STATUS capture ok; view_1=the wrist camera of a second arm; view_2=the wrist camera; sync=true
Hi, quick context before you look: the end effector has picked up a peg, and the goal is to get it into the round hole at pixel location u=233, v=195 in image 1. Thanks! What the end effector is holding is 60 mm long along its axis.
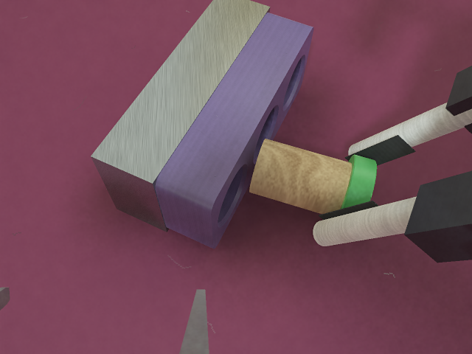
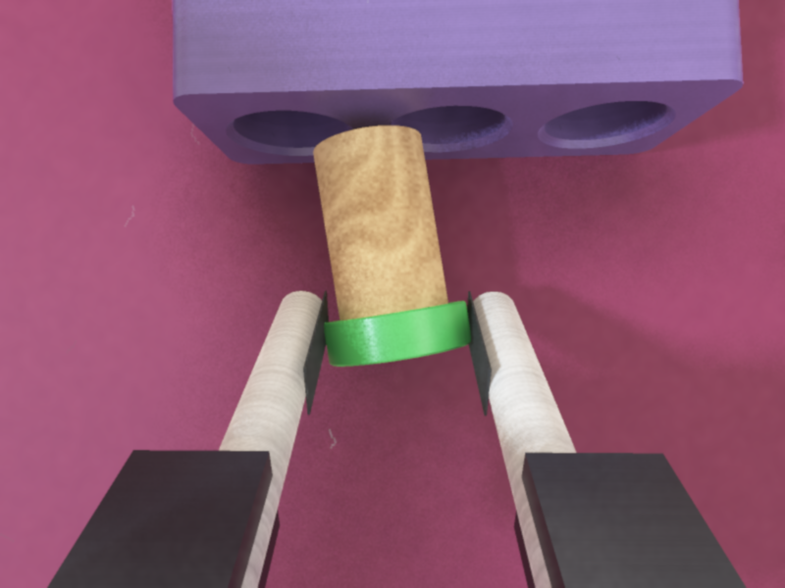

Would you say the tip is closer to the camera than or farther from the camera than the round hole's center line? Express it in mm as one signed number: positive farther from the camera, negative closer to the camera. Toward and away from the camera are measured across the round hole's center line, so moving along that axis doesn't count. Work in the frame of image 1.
8.4
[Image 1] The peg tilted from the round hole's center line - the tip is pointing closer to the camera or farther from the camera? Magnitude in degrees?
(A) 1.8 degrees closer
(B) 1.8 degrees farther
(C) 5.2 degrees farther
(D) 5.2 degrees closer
D
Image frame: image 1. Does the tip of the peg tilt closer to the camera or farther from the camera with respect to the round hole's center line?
closer
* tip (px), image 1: [257, 165]
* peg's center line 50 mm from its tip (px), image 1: [346, 191]
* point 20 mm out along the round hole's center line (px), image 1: [267, 210]
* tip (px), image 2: [367, 146]
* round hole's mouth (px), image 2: [292, 135]
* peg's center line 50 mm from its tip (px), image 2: [395, 319]
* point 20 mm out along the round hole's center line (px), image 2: [293, 203]
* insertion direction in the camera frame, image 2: [-0.02, -1.00, 0.04]
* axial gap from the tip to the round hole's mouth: 4.5 mm
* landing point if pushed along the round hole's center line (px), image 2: [367, 130]
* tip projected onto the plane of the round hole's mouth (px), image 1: [250, 162]
